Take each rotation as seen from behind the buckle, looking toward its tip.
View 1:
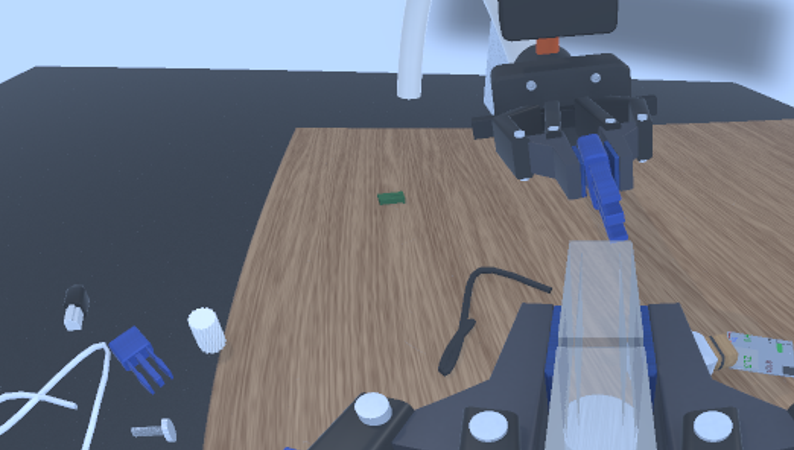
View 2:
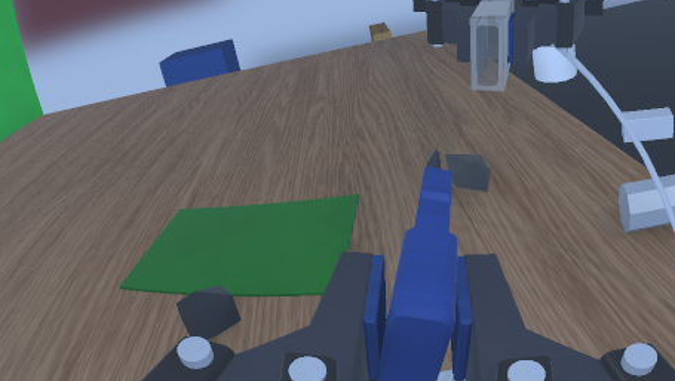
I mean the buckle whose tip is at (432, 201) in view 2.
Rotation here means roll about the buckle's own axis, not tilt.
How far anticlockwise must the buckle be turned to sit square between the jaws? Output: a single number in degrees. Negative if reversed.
7.4

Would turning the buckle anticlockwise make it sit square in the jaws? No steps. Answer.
yes
